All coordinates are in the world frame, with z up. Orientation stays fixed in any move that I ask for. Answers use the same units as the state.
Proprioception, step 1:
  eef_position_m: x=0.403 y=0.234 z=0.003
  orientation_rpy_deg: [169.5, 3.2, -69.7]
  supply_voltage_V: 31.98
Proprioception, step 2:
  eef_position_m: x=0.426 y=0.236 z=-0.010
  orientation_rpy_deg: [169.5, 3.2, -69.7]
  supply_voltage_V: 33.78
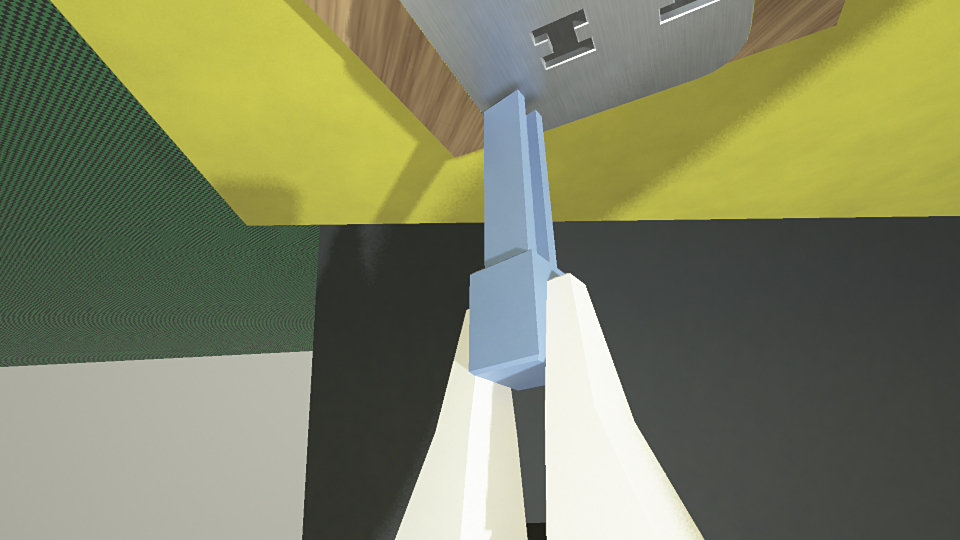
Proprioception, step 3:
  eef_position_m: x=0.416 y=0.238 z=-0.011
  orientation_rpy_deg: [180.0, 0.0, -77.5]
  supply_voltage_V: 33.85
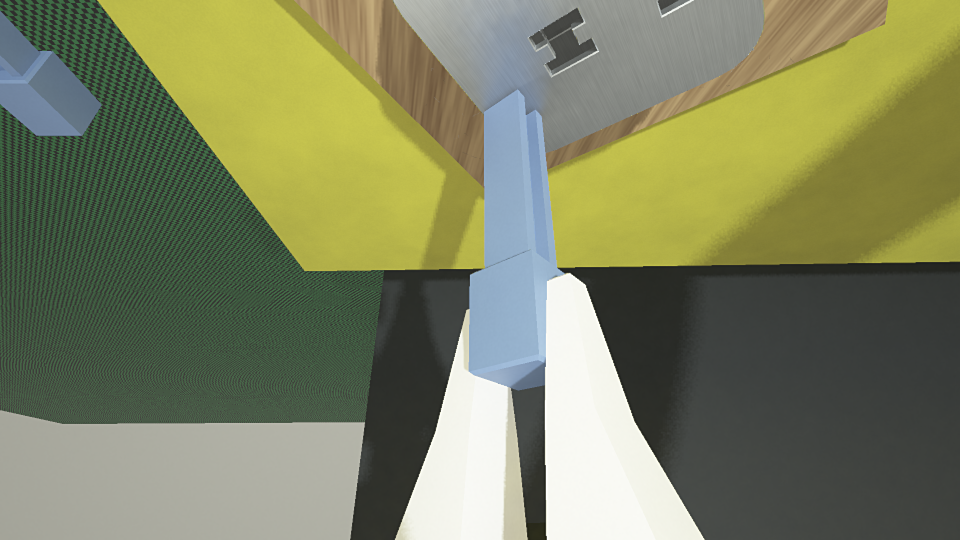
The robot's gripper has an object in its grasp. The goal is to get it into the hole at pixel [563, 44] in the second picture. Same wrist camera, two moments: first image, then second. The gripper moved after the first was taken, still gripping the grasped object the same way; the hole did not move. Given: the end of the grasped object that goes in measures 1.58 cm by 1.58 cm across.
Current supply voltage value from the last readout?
33.85 V

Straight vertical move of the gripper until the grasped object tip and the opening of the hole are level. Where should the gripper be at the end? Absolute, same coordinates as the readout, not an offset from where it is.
x=0.416 y=0.238 z=-0.011

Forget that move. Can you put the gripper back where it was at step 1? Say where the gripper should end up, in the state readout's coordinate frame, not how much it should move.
x=0.403 y=0.234 z=0.003
